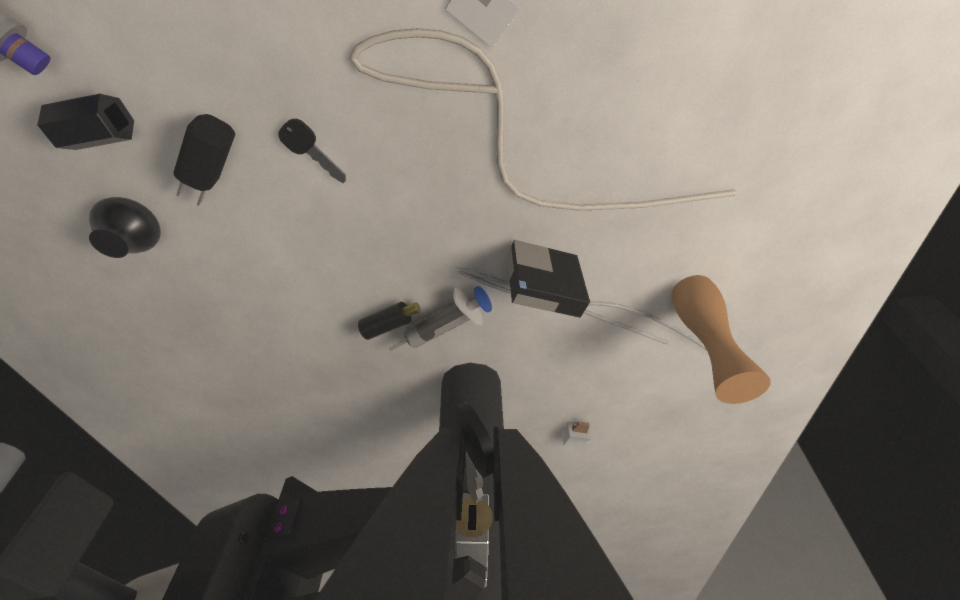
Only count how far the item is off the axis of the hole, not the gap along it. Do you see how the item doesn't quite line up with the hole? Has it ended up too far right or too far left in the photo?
It's ended up too far right.
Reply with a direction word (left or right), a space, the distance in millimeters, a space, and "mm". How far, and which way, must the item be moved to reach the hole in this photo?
left 1 mm
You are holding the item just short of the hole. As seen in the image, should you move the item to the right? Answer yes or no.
No
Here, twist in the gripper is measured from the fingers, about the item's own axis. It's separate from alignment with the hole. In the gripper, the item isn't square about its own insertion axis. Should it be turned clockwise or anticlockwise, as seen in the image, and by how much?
clockwise, 29°
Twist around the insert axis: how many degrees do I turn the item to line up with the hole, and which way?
29°, clockwise
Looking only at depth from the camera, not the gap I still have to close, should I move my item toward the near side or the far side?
Toward the near side.
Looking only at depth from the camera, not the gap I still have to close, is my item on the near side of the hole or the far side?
It's on the far side.
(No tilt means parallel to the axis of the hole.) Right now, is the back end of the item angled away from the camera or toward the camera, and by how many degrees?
Toward the camera, 3 degrees
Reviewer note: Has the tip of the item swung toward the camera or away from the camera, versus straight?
The tip has swung 3° away from the camera.
